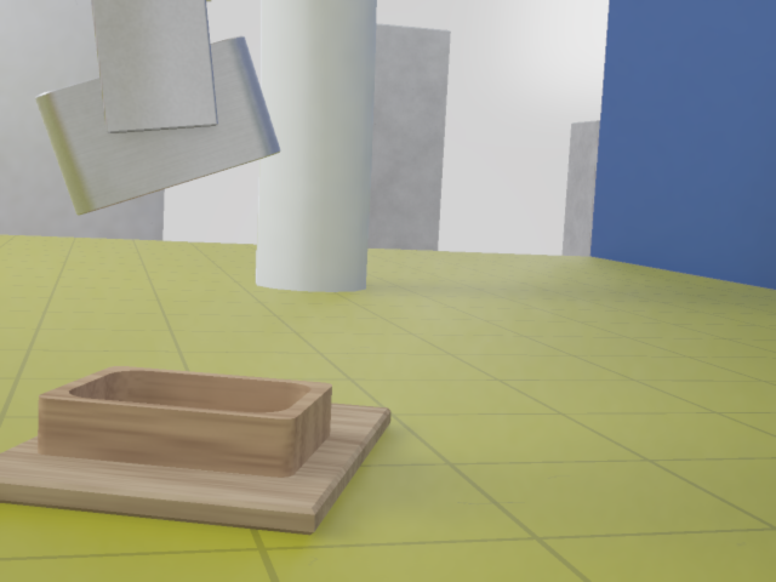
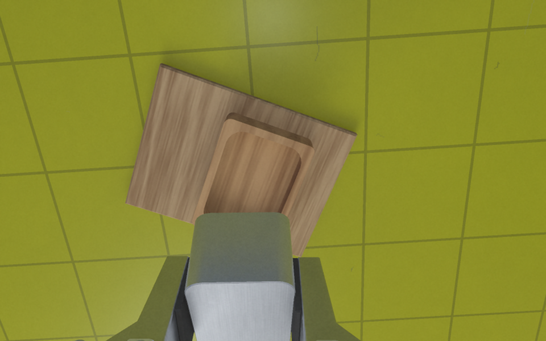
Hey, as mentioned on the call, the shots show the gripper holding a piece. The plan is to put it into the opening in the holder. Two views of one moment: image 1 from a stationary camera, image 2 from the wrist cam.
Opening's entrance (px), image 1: [194, 389]
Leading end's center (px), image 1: [180, 181]
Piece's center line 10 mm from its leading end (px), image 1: [166, 139]
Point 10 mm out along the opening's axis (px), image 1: [195, 347]
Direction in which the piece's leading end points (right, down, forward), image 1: [0.29, 0.94, 0.19]
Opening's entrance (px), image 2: [251, 188]
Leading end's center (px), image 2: [244, 254]
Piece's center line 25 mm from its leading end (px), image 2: [242, 319]
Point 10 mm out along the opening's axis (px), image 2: [250, 197]
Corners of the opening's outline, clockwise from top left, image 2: [231, 126], [306, 152], [269, 242], [199, 221]
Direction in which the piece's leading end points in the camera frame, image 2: [-0.03, -0.67, 0.74]
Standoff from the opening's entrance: 48 mm
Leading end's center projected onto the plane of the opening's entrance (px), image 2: [250, 197]
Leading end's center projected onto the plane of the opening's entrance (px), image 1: [173, 389]
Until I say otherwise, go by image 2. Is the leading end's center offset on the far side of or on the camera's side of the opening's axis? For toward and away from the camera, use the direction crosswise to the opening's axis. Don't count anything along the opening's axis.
Far side
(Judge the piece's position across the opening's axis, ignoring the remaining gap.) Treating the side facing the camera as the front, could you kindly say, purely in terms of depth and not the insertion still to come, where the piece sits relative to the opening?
Behind it
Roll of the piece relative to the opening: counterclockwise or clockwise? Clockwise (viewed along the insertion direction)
Counterclockwise
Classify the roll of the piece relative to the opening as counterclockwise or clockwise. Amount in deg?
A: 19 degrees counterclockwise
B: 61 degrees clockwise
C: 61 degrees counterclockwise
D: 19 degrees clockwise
A
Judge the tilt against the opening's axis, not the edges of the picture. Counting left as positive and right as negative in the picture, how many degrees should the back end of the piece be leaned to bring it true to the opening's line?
4°
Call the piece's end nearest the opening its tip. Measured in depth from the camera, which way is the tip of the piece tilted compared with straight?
Toward the camera
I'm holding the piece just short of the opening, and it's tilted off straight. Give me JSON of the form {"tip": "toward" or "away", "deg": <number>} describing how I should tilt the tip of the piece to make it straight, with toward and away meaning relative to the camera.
{"tip": "away", "deg": 20}
